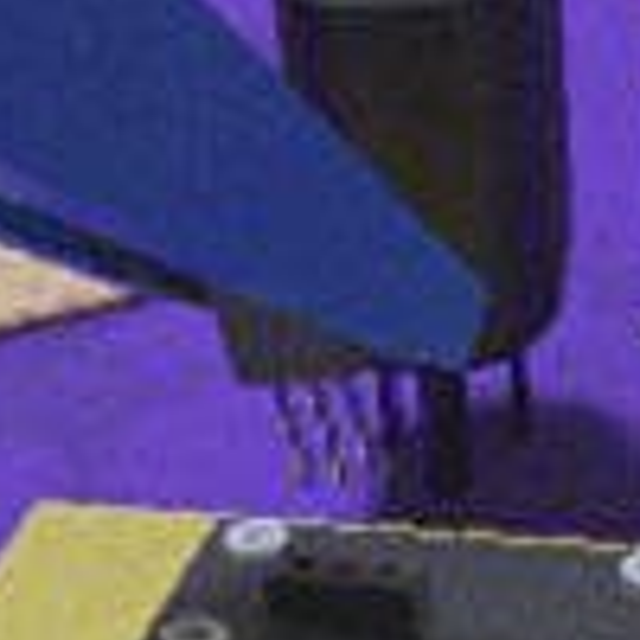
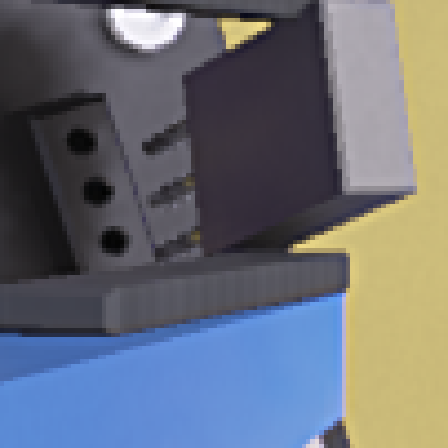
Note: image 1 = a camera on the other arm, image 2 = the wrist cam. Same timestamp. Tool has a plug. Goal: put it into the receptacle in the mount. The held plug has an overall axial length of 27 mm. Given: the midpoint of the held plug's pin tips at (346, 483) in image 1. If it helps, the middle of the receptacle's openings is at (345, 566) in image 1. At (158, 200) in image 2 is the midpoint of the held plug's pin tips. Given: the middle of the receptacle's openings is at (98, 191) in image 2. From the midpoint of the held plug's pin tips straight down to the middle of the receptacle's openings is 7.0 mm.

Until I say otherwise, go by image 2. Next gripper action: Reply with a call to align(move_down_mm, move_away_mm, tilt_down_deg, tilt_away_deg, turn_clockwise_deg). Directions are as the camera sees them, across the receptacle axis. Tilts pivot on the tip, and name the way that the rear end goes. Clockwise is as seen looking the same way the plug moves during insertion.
align(-0.2, -0.8, 15, 2, -19)
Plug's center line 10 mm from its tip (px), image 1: (307, 363)
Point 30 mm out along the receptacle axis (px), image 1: (312, 208)
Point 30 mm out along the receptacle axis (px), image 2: (331, 213)
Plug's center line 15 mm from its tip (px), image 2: (270, 144)
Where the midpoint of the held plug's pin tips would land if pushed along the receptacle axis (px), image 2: (109, 196)
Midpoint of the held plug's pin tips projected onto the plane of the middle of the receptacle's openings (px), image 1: (353, 563)

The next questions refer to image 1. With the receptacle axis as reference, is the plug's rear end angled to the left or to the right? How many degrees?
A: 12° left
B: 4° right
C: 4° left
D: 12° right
A

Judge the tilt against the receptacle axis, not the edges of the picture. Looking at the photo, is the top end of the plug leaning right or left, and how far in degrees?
Left, 12°
